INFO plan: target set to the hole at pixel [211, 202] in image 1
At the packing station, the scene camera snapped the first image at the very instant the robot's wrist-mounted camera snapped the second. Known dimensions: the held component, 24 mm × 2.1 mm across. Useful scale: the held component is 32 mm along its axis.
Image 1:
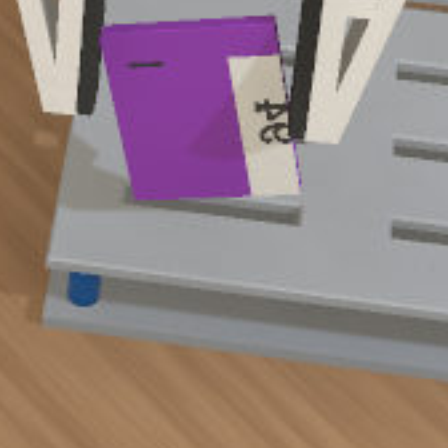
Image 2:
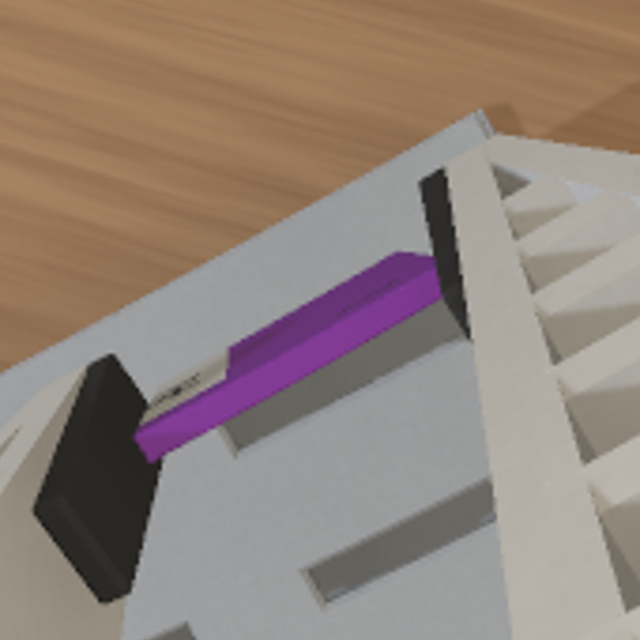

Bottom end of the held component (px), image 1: (217, 193)
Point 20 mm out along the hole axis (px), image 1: (224, 105)
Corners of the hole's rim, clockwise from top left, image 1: (126, 182), (299, 204), (297, 223), (123, 201)
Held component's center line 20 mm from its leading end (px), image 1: (198, 90)
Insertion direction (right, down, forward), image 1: [-0.01, 0.74, 0.67]
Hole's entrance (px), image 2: (344, 375)
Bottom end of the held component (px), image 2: (284, 329)
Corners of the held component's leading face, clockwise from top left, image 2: (159, 385), (397, 250), (408, 271), (171, 405)
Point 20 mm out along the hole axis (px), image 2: (312, 425)
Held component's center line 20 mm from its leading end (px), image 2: (293, 347)
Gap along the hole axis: 9.3 mm
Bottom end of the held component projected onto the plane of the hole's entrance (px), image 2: (301, 312)
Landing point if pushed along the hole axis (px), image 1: (211, 238)

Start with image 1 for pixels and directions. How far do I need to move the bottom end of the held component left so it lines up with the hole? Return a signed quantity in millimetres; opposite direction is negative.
0.7

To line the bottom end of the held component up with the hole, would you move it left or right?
Left

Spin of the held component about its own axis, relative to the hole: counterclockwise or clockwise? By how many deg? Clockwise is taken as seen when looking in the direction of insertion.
0.5° counterclockwise

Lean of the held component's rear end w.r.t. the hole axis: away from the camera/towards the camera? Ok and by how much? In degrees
0.2° away

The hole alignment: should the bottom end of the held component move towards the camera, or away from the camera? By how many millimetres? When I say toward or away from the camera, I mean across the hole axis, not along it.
7.2 mm away

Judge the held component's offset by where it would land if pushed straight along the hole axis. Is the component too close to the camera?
Yes.
